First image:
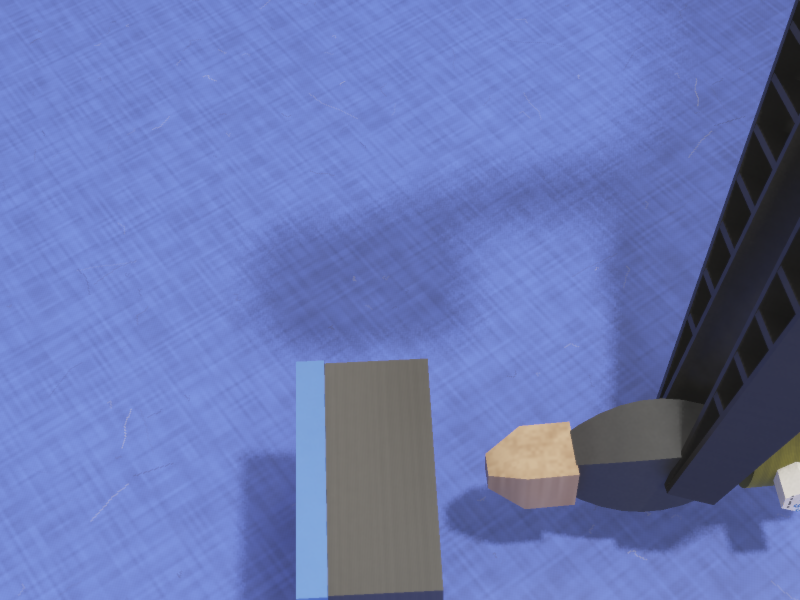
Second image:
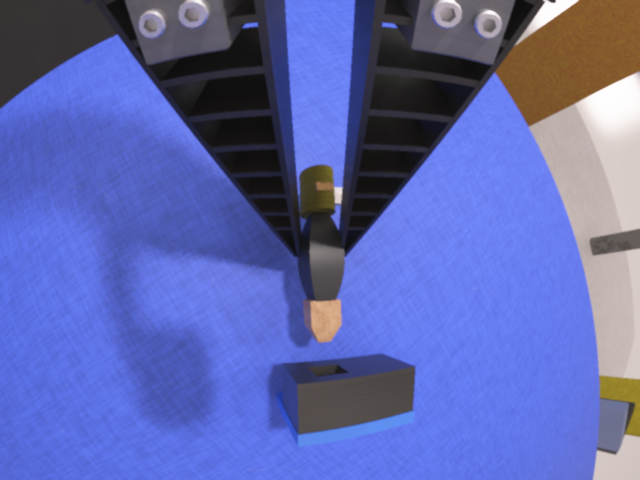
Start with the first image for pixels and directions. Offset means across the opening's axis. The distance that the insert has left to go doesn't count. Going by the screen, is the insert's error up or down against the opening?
The error is down on the screen.
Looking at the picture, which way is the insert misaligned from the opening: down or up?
Down
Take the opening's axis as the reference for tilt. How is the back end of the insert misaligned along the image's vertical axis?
Tilted up
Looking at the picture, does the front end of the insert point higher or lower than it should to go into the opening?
lower
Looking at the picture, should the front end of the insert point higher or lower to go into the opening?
higher
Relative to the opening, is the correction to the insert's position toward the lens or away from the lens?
Toward the lens
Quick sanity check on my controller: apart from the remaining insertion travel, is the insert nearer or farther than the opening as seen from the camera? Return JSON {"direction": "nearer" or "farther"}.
{"direction": "farther"}
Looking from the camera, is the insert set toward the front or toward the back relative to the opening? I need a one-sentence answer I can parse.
It is set toward the back.
